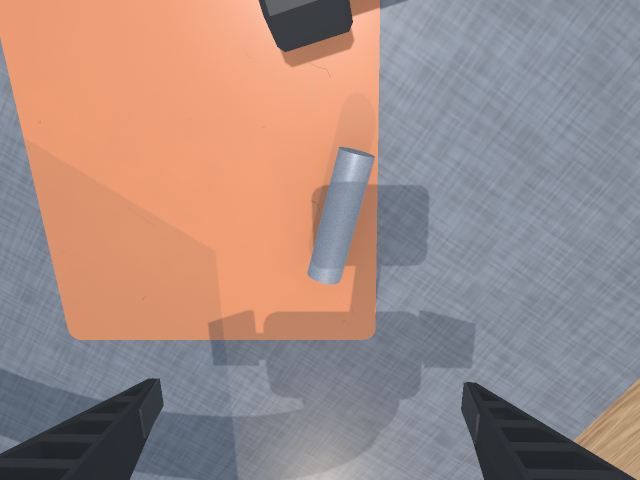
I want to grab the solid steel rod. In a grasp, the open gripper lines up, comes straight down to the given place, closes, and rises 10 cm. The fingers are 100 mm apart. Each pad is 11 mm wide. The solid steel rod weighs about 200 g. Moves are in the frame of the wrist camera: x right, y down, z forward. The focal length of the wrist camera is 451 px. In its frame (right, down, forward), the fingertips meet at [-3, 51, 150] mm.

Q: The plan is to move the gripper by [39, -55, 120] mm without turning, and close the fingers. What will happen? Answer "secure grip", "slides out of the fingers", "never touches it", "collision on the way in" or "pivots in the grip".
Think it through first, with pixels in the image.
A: Open fingertips: [296, 233] and [464, 233]
Their height above the table: 5 mm
Way in: clear.
The fingers overlap it by 16 mm from their tips.
Width at the pads: 21 mm
Once gripped, the pads press on it head-on.
Weight: about 200 g
Center of mass: [339, 217], 12 mm horizontally from the middle of where it's gripped
The pads can hold that.
Answer: secure grip
